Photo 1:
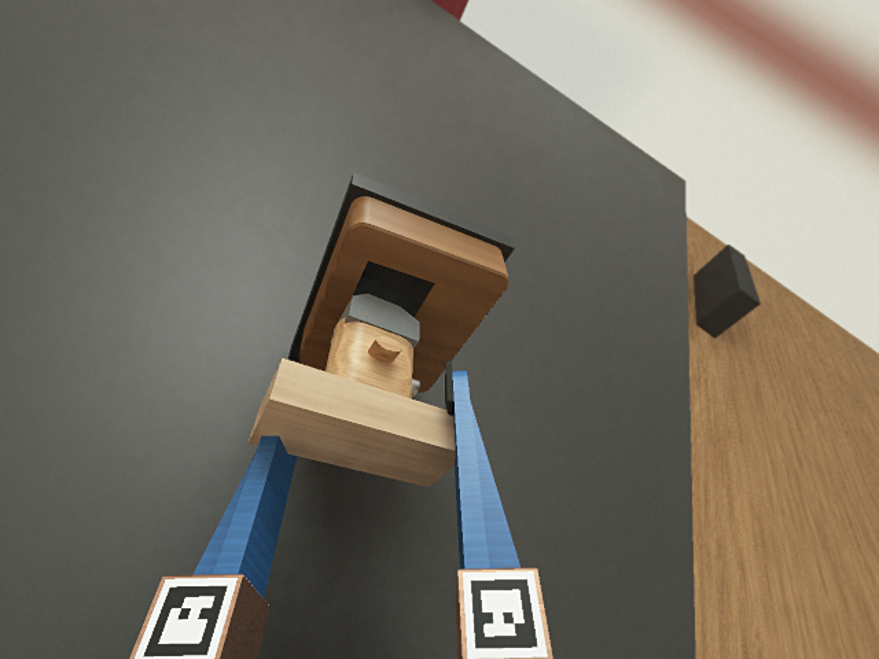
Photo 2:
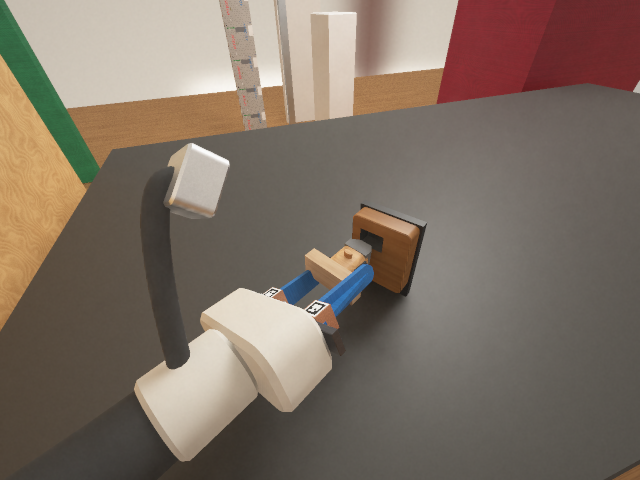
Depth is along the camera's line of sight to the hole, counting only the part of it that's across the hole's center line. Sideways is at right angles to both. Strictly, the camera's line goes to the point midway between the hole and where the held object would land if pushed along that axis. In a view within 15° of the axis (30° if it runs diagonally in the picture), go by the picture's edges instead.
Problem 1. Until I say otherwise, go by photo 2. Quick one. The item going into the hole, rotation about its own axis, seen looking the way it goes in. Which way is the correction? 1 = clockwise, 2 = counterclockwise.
2
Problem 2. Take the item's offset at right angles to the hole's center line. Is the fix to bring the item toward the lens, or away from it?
Toward the lens, 7.0 mm.
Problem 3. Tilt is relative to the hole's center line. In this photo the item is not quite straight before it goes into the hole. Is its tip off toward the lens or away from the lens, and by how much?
Toward the lens, 3°
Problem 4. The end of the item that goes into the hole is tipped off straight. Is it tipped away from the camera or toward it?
toward
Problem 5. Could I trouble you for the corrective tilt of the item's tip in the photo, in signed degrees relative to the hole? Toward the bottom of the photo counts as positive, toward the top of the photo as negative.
-2°
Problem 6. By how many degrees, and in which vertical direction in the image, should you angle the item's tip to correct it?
2° up
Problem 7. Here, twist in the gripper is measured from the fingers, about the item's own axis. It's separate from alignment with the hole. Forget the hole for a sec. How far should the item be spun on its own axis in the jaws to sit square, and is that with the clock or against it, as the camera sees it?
29 degrees against the clock
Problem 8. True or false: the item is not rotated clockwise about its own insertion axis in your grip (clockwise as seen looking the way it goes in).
False
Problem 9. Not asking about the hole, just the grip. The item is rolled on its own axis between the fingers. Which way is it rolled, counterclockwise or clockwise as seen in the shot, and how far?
Clockwise, 29°
